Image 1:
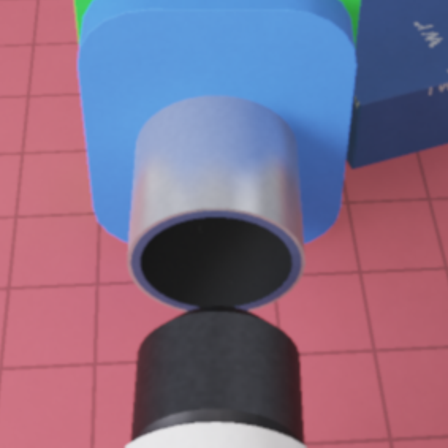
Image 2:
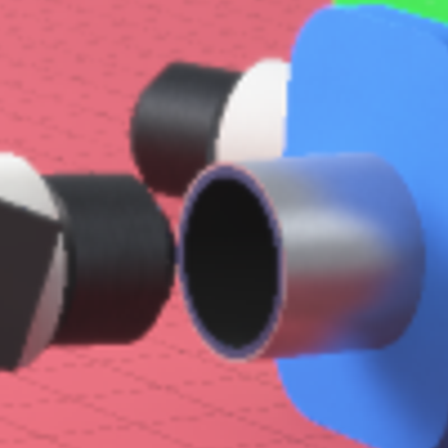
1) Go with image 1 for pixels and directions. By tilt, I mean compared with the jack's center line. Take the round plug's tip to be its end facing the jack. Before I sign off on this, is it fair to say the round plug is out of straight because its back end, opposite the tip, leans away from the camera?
No
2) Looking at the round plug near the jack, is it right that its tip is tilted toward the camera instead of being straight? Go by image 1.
No
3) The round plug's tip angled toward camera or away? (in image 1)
away
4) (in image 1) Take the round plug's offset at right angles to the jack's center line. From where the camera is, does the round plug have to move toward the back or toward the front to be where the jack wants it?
back
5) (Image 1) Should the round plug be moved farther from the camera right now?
Yes
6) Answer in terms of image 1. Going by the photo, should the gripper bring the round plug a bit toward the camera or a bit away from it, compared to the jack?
A bit away from the camera, 1 mm.
